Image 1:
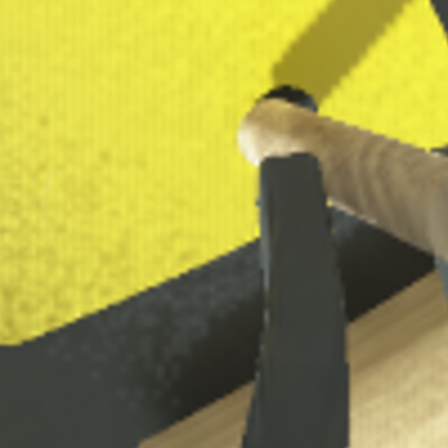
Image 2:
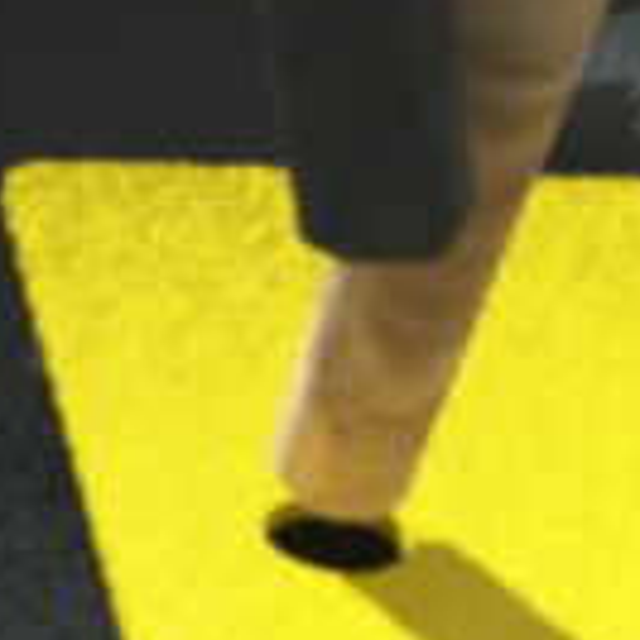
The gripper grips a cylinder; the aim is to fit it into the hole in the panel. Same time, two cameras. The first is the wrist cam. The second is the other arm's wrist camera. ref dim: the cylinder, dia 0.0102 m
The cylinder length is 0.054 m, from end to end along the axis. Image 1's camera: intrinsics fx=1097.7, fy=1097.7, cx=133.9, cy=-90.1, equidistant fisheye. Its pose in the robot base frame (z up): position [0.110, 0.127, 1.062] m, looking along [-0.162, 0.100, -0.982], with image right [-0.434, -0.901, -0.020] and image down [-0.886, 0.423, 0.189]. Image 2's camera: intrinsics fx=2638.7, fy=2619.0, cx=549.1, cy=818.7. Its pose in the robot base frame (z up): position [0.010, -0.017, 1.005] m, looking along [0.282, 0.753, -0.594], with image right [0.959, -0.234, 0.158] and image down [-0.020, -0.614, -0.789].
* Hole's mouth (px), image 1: (284, 118)
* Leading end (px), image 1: (270, 133)
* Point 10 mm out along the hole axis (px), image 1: (292, 144)
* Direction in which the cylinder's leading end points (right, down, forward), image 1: [-0.26, 0.03, 0.96]
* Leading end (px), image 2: (342, 463)
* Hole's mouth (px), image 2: (336, 534)
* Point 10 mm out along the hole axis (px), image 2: (353, 407)
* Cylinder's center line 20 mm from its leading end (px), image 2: (415, 263)
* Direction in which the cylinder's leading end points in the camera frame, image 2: [-0.29, 0.53, 0.80]
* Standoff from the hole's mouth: 0.004 m
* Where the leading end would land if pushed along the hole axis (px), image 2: (335, 514)
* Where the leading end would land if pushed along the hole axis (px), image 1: (268, 123)
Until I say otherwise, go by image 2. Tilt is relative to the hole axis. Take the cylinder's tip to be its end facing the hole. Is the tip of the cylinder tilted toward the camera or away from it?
away
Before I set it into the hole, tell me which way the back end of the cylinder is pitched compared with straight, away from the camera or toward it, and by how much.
Toward the camera by 19°
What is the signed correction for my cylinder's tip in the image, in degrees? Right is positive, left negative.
8°
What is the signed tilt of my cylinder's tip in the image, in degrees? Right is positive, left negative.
-8°
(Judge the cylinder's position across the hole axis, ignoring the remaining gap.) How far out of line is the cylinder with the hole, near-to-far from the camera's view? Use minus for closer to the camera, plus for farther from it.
+3 mm
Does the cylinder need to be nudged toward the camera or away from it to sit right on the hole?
Toward it
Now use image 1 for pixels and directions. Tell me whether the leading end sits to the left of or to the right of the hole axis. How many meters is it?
0.003 m left
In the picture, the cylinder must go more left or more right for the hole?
More right
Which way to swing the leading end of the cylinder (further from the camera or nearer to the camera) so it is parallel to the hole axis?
Nearer
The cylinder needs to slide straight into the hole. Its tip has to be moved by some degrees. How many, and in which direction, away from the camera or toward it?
7 degrees, toward the camera.
